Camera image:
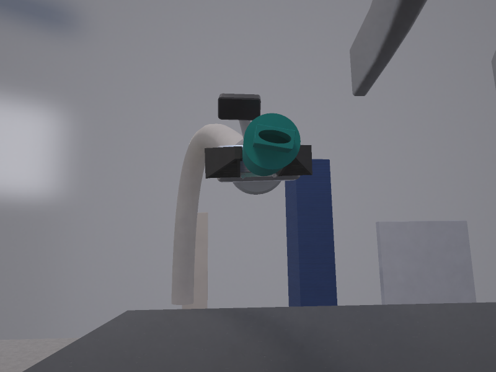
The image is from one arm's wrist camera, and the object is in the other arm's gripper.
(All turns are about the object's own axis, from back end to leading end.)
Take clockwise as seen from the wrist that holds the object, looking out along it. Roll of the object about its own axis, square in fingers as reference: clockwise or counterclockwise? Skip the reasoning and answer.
counterclockwise
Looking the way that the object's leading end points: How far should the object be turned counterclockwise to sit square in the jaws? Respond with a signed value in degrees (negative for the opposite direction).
-11
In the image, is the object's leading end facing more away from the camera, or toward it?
toward
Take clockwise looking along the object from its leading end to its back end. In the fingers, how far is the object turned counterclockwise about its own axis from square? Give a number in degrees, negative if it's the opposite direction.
-11
